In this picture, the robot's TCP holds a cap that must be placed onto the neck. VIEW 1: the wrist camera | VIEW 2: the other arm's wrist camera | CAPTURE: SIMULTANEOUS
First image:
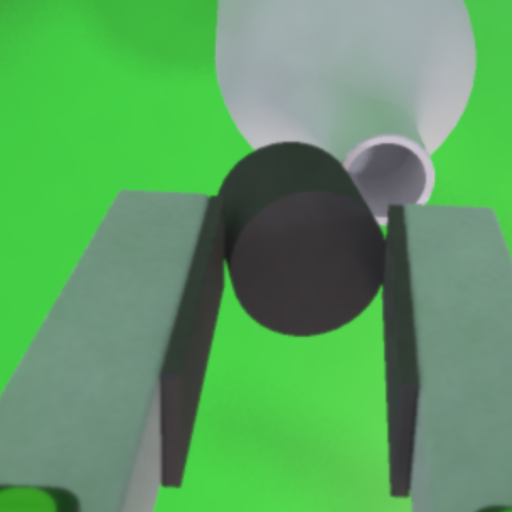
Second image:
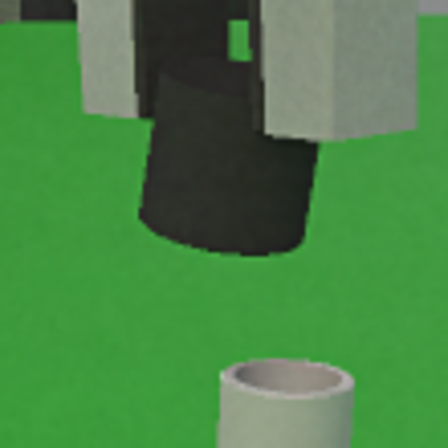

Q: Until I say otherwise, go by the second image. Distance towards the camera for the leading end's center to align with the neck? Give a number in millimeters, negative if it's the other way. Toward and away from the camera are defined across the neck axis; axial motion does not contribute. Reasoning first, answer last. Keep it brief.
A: The second image: leading end at (220, 229), neck at (288, 376)
The first image: leading end at (285, 207), neck at (386, 180)
Let g be the gap along the axis, d the offset away from the second image's camera, and s the offset to the right in the second image
s ≈ -7.0 mm
In the second image it looks 13.7 mm out along the axis: 0.96 g + 0.28 d = 13.7
In the first image it looks -0.6 mm out along the axis: 0.42 g - 0.78 d - 0.47 s = -0.6
Solving: g = 11.1 mm, d = 11.0 mm
Answer: 11.0
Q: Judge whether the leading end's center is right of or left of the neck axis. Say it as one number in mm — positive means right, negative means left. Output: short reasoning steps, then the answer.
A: Leading end at (220, 229), neck at (288, 376)
Gap along the axis ≈ 11.2 mm
Pushed straight on, it lands at (215, 341)
Its miss has a component of 75.1 px left
Scale that way ≈ 10.73 px/mm
Offset = 75.1 / 10.73 = 7.0 mm
Answer: -7.0
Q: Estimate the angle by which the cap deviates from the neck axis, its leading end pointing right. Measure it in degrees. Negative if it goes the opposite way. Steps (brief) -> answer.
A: Leading end at (220, 229)
10 mm back along its center line: (236, 129)
If it were straight, that would be at (226, 127)
The difference has a component of 10.9 px right
At about 10.62 px/mm, that's 10.9 / 10.62 = 1.0 mm
Its tail end leans asin(1.0 / 10) = 6° that way, so its leading end points left
Answer: -6
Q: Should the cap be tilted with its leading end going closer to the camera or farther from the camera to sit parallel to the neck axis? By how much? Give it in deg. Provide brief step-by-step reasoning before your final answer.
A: Leading end at (220, 229)
10 mm back along its center line: (236, 129)
If it were straight, that would be at (226, 127)
The difference has a component of 1.3 px closer to the camera
At about 1.9 px/mm, that's 1.3 / 1.9 = 0.7 mm
Its tail end leans asin(0.7 / 10) = 4° that way, so its leading end points farther from the camera
Answer: closer, 4°
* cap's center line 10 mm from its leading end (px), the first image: (301, 244)
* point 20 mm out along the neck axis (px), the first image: (410, 255)
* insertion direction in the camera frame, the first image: [-0.11, -0.35, 0.93]
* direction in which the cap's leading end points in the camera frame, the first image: [-0.22, -0.32, 0.92]
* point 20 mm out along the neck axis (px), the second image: (300, 165)
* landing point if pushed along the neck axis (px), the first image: (281, 169)
